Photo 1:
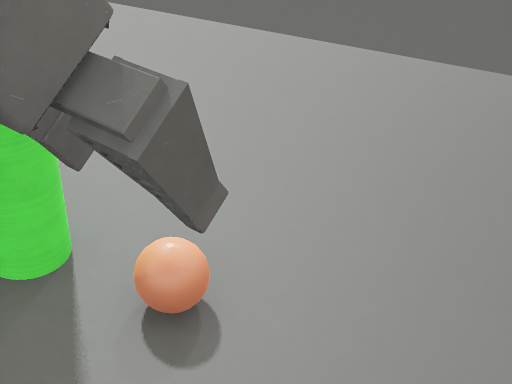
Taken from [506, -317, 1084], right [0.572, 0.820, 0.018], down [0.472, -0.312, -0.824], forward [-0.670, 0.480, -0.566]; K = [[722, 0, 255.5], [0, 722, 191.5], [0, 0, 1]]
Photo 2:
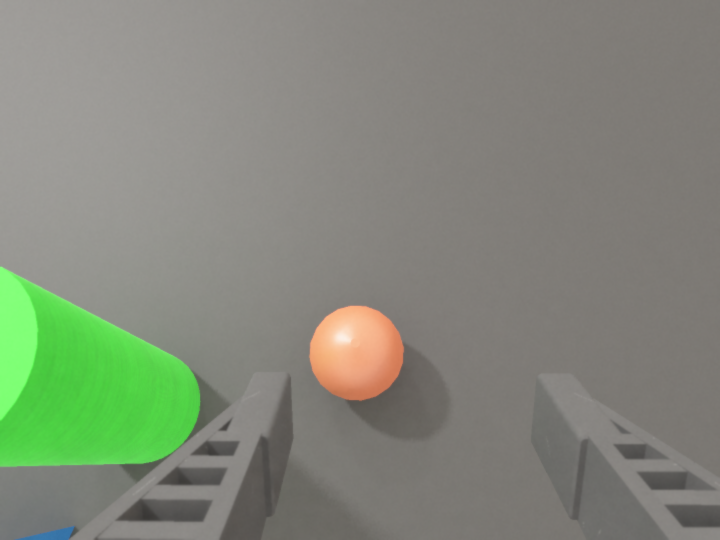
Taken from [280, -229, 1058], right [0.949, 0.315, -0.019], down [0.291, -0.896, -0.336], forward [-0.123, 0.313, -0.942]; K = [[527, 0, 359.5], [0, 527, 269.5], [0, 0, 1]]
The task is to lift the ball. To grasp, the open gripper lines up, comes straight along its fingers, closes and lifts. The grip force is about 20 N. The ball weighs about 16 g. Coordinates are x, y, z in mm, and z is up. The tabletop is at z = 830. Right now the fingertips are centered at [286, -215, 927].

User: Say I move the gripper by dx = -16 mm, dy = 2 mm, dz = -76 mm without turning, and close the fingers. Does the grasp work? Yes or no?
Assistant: No
